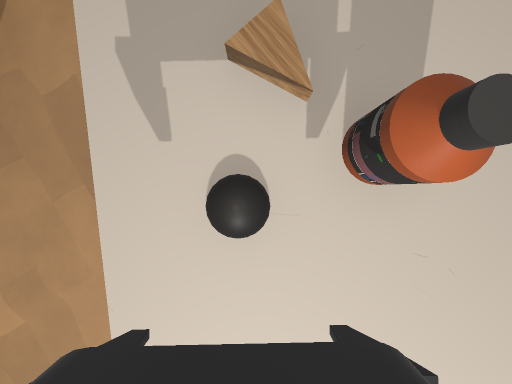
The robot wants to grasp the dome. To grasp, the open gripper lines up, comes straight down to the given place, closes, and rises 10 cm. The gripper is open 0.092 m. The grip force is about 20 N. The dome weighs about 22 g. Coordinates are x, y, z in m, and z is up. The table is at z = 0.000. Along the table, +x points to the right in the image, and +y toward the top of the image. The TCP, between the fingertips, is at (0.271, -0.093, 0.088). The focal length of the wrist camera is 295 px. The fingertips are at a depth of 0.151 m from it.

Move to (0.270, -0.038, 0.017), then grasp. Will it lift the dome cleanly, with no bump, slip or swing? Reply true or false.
false

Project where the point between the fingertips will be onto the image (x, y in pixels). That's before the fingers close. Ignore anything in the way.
(243, 213)
